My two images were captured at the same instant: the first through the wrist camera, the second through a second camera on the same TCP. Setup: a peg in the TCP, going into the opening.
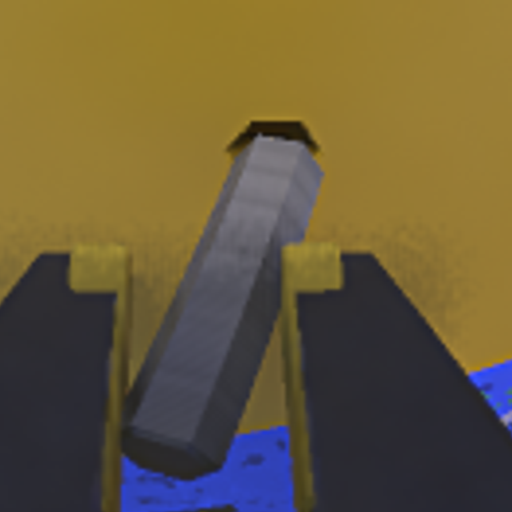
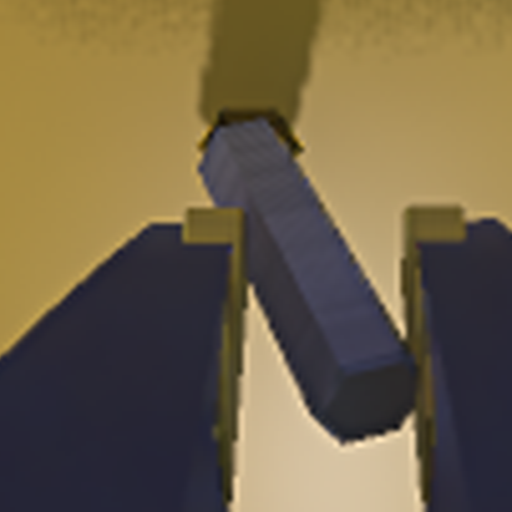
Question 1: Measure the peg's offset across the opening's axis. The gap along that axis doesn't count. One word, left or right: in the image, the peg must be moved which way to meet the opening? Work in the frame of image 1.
left

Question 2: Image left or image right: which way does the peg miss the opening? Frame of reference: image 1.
Image right

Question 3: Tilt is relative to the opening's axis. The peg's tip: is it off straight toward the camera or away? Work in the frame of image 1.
Toward, by 4°.

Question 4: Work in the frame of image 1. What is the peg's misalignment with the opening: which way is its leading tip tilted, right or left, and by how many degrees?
Right, 19 degrees
